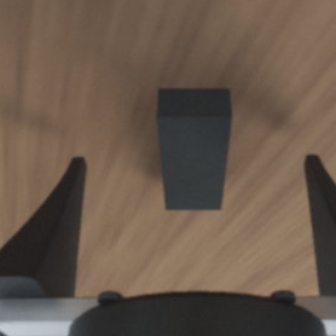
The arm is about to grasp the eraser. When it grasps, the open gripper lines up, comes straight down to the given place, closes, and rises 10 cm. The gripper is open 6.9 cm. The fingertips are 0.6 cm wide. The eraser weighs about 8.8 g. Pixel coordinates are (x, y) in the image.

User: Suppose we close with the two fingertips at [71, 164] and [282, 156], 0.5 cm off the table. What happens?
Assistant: It's held firmly, and lifts cleanly.
